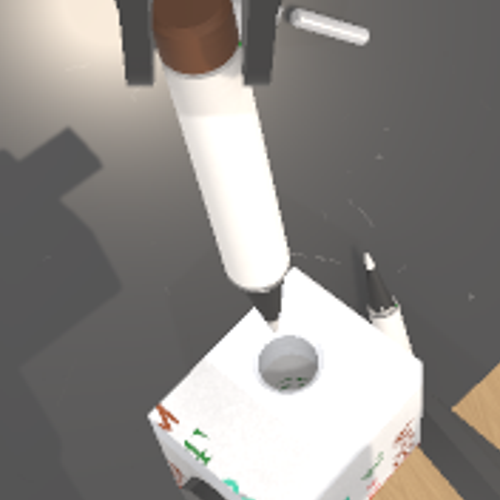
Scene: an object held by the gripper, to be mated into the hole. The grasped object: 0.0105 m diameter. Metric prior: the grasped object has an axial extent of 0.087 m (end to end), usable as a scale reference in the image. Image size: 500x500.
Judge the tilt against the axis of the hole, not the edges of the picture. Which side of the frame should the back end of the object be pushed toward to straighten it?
Right
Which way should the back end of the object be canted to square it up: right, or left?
It should be canted right.
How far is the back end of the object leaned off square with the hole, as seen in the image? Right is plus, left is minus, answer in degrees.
-1.9°
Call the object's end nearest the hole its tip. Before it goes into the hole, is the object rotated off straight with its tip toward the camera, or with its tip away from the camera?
It's rotated with its tip toward the camera.
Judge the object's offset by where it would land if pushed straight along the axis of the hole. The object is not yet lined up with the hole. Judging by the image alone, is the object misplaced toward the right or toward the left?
Toward the left
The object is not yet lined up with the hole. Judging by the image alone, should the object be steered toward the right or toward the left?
Toward the right
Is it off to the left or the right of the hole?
left
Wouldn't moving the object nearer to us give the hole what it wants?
No
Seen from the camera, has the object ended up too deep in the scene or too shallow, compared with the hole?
Too shallow
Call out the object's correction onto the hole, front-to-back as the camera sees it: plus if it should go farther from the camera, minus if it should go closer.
+2 mm
